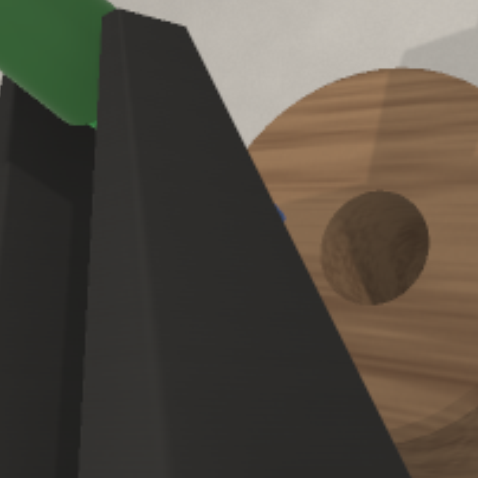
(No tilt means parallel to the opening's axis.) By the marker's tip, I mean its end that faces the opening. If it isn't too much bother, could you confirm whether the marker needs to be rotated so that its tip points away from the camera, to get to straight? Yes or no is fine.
Yes
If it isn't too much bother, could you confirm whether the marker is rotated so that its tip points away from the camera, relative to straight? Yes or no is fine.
No
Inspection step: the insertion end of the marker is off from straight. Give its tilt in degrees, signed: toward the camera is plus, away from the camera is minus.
2°
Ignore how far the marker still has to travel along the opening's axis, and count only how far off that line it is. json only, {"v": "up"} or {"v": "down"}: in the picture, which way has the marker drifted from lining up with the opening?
{"v": "down"}
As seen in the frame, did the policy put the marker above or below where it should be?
Below
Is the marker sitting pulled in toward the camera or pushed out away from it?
Pulled in toward the camera, 2.7 mm.
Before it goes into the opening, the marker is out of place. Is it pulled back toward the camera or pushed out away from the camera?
Pulled back
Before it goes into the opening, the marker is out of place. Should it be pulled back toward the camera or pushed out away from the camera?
Pushed out
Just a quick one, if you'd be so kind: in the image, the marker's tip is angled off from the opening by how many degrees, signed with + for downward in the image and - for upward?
+6°
